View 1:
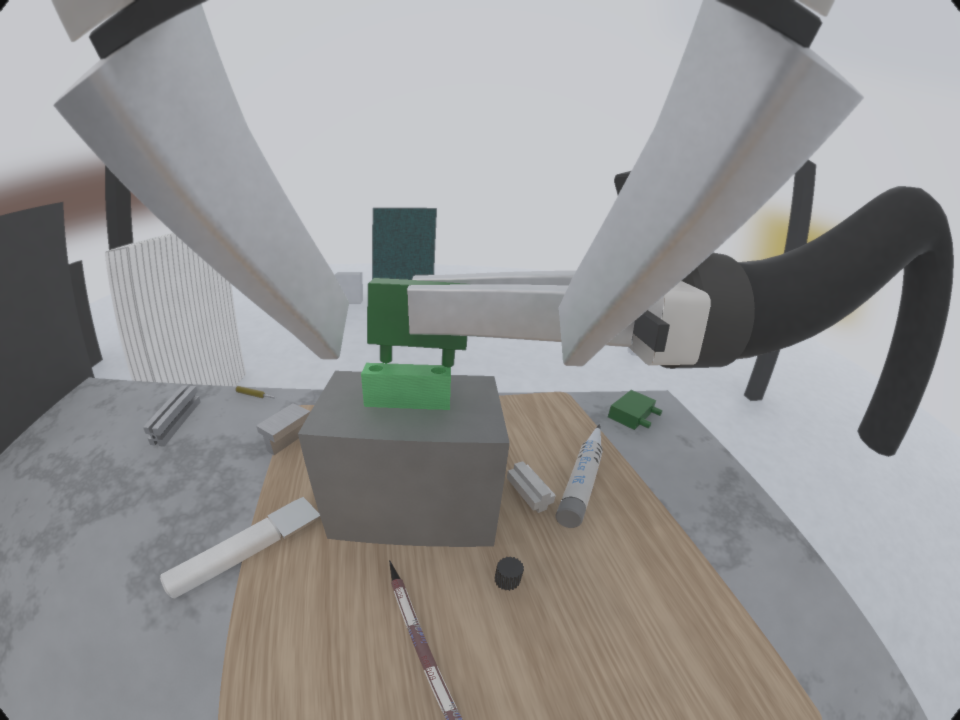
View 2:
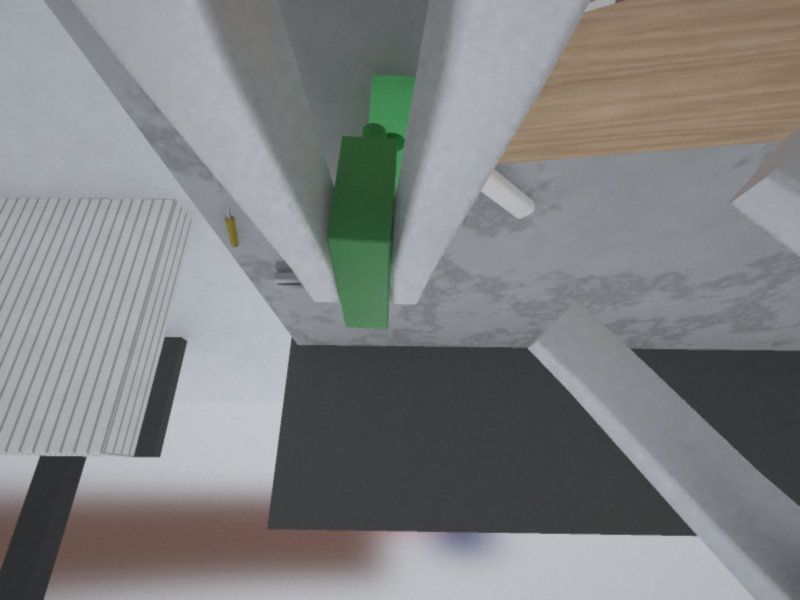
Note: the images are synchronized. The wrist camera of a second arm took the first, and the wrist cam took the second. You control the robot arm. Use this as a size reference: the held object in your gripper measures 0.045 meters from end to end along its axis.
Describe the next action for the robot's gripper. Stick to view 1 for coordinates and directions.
Swing the held object's rear end 2° left, pivoting on its leading end. Shift the held object 5.5 mm left and 4.7 mm to the near side. Then slide it straight in.

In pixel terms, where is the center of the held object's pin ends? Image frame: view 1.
(416, 363)

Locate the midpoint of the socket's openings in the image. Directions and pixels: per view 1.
(406, 369)

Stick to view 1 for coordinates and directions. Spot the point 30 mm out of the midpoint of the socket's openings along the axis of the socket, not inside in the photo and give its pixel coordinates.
(406, 316)

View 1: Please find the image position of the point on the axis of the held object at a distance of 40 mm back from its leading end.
(420, 291)

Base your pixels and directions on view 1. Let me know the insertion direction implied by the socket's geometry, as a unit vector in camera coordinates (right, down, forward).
[-0.07, 0.91, 0.41]

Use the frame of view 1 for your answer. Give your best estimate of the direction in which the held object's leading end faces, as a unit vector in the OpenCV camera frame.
[-0.10, 0.92, 0.37]

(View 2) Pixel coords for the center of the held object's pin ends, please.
(375, 173)

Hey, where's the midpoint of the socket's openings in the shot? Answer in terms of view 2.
(391, 180)

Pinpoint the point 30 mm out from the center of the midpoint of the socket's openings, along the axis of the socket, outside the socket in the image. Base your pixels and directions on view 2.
(389, 256)

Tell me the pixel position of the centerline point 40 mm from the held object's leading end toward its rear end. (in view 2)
(364, 279)

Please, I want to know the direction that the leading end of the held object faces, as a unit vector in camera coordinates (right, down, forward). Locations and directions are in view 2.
[0.05, -0.90, 0.44]

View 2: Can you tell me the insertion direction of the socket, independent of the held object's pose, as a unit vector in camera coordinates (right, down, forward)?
[0.01, -0.91, 0.41]

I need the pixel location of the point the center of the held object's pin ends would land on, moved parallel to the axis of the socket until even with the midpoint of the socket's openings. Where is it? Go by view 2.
(375, 169)

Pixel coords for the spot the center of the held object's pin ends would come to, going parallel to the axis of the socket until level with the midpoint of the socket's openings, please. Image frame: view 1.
(416, 365)
